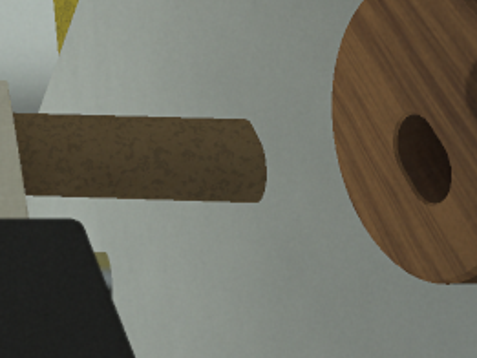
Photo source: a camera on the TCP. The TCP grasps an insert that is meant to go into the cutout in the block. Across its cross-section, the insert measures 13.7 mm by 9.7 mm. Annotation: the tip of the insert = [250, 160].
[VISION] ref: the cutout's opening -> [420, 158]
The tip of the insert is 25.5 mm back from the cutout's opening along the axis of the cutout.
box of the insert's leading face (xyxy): [235, 119, 266, 202]
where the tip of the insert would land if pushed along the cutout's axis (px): [420, 157]
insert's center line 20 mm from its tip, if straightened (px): [116, 162]

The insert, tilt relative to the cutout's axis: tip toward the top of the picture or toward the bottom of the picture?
down

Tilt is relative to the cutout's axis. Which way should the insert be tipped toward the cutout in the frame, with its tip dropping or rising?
rising

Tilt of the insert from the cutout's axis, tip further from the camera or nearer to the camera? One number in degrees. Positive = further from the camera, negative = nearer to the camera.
-3

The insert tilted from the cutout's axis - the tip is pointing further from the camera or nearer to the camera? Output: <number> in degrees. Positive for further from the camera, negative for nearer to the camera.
-3

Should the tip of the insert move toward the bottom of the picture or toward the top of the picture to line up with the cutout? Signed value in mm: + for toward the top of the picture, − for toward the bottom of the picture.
-0.1

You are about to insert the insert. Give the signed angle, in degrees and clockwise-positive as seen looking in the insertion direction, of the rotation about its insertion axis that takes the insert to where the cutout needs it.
+12°

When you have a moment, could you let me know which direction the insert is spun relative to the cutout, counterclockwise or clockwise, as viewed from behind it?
Counterclockwise
